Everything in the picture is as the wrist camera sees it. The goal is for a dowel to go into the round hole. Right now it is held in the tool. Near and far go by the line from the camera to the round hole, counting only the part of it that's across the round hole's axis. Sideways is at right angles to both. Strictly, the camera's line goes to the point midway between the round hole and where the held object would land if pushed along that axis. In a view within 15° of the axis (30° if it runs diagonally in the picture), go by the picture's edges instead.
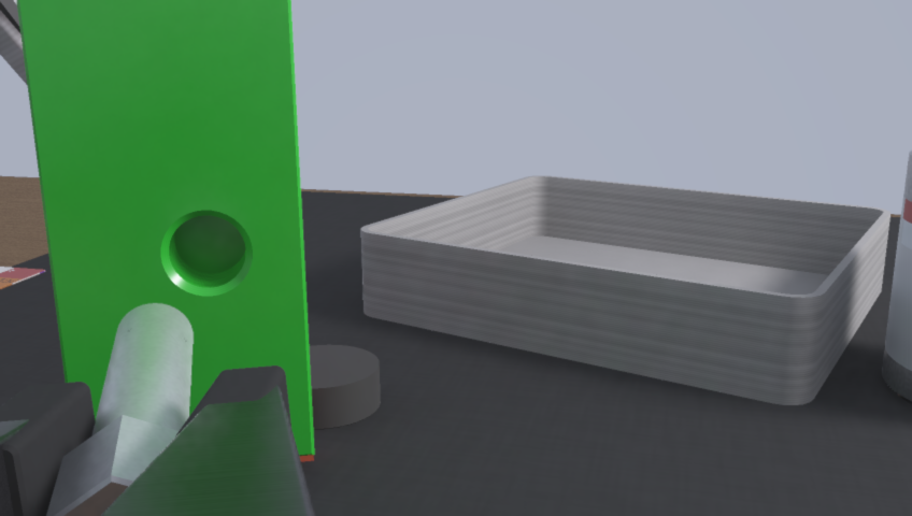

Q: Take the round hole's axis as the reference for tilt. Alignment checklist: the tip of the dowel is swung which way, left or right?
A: left

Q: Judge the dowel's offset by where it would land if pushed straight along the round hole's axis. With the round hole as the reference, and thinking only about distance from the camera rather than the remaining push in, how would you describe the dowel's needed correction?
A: Closer to the camera

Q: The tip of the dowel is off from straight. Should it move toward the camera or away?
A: away

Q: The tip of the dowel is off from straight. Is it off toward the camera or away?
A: toward
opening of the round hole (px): (207, 253)
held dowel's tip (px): (155, 336)
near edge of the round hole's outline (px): (218, 218)
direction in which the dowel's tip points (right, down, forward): [-0.25, -0.33, 0.91]
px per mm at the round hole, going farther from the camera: 4.7
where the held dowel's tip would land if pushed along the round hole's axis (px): (170, 294)
